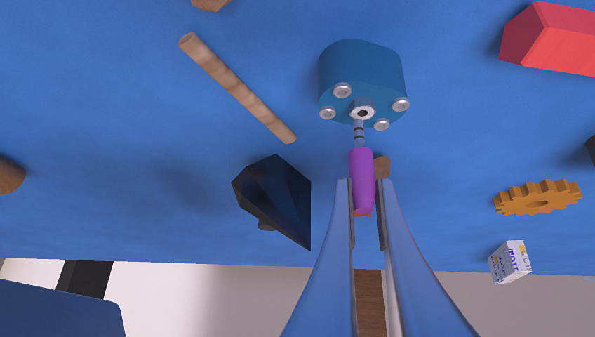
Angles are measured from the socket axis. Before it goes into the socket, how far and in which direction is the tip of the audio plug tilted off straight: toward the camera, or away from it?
2° away from the camera
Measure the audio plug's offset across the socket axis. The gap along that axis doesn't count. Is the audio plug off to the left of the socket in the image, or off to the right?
It's off to the left.
